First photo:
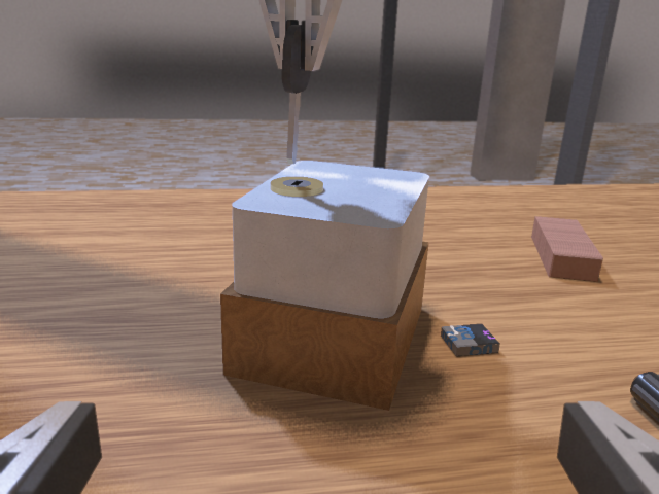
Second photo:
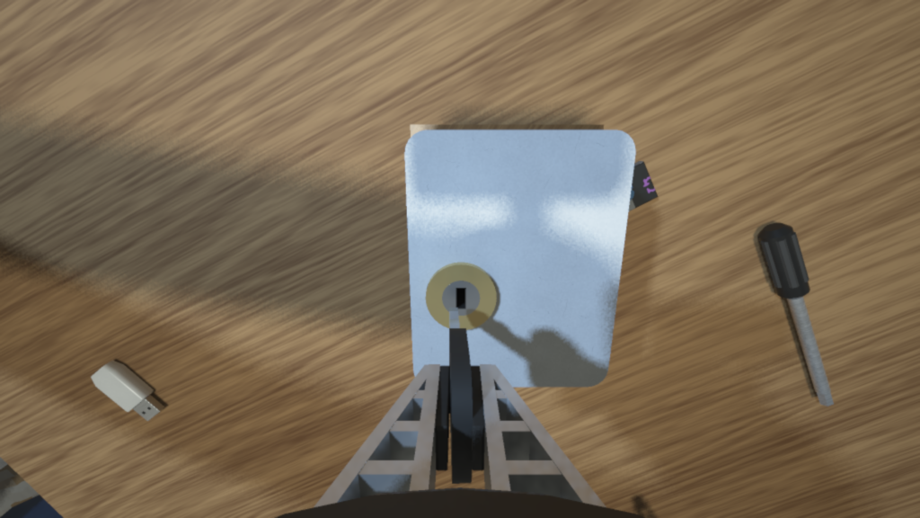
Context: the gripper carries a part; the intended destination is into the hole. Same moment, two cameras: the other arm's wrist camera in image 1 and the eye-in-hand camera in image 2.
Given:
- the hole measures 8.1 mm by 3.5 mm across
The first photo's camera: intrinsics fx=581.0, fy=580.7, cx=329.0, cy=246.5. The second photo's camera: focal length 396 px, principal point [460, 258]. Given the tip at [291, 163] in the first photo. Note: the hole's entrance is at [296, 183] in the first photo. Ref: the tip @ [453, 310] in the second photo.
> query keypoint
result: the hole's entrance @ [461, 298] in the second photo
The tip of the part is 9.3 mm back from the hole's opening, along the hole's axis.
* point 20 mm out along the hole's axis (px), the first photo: [297, 141]
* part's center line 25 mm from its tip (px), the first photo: [294, 109]
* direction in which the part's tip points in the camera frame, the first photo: [-0.08, 0.92, 0.38]
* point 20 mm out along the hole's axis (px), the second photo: [461, 324]
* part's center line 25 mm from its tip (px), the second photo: [455, 349]
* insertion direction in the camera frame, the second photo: [0.00, -0.30, 0.96]
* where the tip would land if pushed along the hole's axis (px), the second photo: [453, 299]
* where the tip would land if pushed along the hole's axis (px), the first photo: [291, 182]

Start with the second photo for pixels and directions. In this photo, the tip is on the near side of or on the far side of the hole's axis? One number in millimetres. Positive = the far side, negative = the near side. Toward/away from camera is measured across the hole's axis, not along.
0

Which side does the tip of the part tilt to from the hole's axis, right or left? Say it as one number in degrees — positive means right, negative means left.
-2.5

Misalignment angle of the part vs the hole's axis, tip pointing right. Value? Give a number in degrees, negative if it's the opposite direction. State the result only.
-2.5
